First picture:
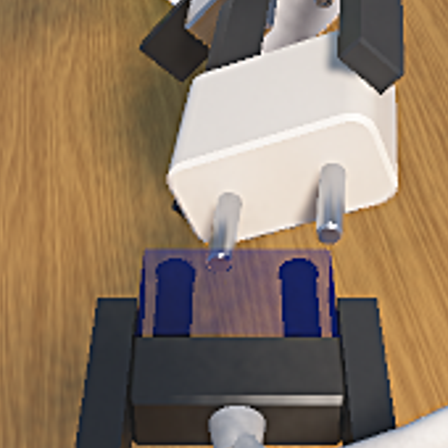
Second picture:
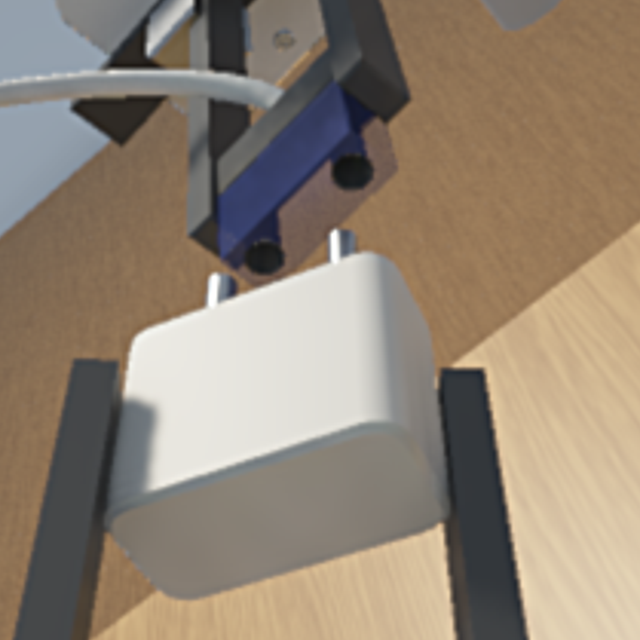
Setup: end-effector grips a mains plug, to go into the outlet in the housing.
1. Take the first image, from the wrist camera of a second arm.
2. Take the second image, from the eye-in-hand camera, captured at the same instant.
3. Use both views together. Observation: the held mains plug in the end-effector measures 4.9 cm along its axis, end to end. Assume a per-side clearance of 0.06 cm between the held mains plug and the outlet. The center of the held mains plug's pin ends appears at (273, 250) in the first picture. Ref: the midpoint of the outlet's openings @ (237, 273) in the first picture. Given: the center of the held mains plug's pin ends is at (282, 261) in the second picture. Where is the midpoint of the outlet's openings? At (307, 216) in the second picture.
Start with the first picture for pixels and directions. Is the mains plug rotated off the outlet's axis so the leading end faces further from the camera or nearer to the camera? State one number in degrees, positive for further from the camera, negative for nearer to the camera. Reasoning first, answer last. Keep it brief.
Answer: Leading end at (273, 250)
30 mm back along its center line: (285, 145)
If it were straight, that would be at (268, 145)
The difference has a component of 0.0 px nearer to the camera
At about 4.63 px/mm, that's 0.0 / 4.63 = 0.0 mm
Its back end leans asin(0.0 / 30) = 0° that way
So: 0

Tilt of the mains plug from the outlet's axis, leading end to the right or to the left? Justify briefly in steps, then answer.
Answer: Leading end at (273, 250)
30 mm back along its center line: (285, 145)
If it were straight, that would be at (268, 145)
The difference has a component of 16.7 px to the right
At about 5.55 px/mm, that's 16.7 / 5.55 = 3.0 mm
Its back end leans asin(3.0 / 30) = 6° that way, so its leading end points to the left
So: Left

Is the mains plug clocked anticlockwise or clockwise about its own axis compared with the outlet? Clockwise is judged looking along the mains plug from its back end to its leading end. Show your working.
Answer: Across its leading end, its midline runs from (207, 267) to (342, 232)
Matched to the outlet, that would run from (200, 246) to (346, 255)
So it's rolled about 23° clockwise
So: Clockwise

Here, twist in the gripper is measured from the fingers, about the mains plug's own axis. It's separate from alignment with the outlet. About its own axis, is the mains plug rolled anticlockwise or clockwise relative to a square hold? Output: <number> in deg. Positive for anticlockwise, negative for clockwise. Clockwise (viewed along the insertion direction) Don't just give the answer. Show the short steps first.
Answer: Across its leading end, its midline runs from (207, 267) to (342, 232)
Square in the fingers, that would run from (226, 288) to (323, 209)
So it's rolled about 26° anticlockwise
So: 26

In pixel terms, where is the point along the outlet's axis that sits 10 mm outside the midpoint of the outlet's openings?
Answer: (237, 233)

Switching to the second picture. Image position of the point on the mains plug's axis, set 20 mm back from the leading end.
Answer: (280, 353)

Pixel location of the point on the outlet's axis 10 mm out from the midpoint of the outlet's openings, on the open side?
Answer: (312, 253)

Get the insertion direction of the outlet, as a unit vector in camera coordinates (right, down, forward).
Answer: [-0.07, -0.58, 0.81]

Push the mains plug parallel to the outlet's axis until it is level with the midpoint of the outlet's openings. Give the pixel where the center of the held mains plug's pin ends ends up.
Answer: (280, 241)

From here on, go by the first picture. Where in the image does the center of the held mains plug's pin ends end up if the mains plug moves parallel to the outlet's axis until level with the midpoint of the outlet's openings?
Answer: (274, 272)

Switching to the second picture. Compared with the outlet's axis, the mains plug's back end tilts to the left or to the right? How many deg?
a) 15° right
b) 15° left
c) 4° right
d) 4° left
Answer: d

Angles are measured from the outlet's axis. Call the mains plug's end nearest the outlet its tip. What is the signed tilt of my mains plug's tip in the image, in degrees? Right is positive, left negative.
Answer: 4°
